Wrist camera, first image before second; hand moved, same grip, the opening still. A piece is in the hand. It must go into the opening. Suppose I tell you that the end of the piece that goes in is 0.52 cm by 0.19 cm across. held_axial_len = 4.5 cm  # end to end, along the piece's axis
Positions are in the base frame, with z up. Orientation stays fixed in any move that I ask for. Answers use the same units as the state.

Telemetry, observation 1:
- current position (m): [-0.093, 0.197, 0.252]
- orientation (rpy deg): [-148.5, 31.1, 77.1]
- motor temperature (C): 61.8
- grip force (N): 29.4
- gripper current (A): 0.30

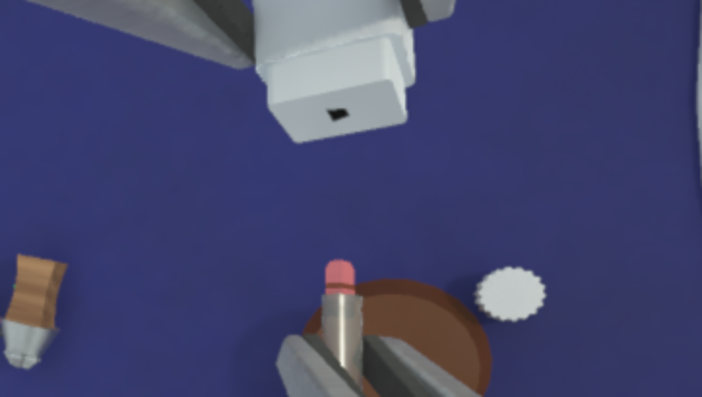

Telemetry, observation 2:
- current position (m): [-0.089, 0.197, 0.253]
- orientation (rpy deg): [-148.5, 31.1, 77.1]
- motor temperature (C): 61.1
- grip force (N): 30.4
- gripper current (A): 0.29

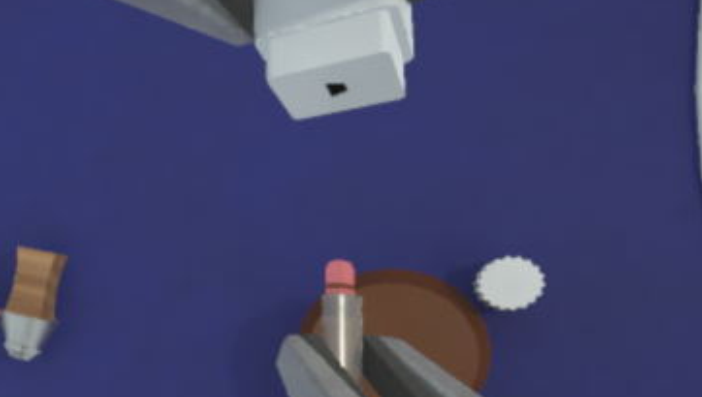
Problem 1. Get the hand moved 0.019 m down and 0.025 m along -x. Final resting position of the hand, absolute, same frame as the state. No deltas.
[-0.114, 0.197, 0.234]
